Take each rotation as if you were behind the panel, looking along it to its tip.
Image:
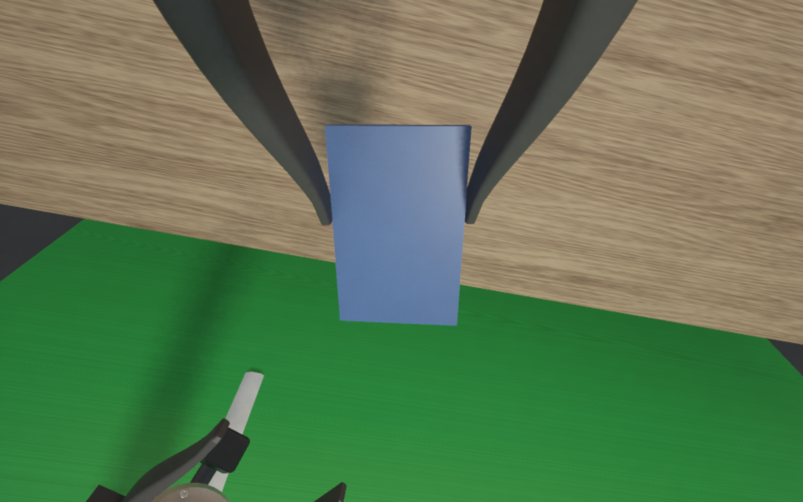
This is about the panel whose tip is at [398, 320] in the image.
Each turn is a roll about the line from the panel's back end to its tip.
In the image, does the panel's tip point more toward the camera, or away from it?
Away
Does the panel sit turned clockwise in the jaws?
Yes
